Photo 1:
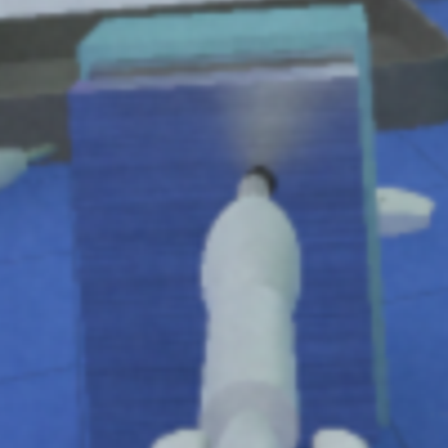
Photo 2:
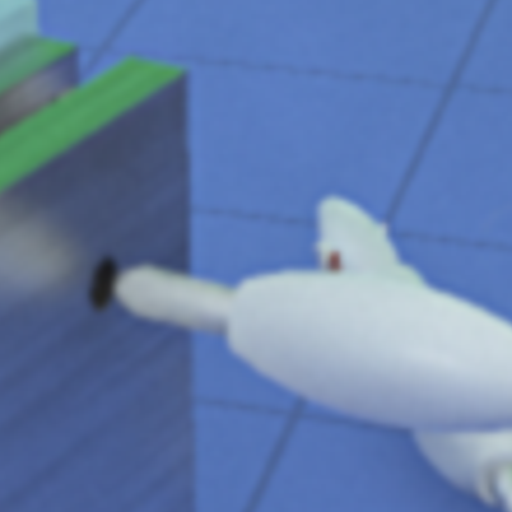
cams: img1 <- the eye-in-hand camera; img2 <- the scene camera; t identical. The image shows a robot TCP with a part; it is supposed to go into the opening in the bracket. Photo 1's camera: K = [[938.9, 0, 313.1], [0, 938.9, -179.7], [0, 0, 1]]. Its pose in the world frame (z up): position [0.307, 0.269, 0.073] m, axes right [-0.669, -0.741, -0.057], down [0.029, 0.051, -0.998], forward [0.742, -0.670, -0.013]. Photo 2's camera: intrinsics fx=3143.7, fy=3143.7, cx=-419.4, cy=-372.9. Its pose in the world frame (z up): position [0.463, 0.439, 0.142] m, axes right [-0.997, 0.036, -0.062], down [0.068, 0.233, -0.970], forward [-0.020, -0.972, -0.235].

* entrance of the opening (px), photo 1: x=259, y=183
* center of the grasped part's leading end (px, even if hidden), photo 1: x=253, y=184
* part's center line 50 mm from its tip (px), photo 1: x=249, y=404
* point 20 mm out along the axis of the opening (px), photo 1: x=250, y=246
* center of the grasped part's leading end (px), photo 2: x=123, y=286
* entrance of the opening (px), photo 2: x=104, y=284
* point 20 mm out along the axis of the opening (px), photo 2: x=311, y=341
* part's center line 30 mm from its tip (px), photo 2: x=455, y=367
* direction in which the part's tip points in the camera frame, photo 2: [-0.80, -0.10, 0.59]
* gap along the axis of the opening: 2.4 mm
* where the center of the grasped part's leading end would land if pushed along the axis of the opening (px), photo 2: x=99, y=279
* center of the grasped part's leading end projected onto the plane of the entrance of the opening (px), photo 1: x=254, y=178
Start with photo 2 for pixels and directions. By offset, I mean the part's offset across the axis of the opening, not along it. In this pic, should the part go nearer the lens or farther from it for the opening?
Farther
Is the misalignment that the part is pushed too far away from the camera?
No
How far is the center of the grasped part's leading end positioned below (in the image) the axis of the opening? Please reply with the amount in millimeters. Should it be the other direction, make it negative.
-0.3
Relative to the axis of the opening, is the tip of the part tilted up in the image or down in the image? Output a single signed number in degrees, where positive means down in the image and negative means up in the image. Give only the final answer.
+1
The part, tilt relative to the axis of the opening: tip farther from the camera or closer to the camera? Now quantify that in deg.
closer, 3 deg
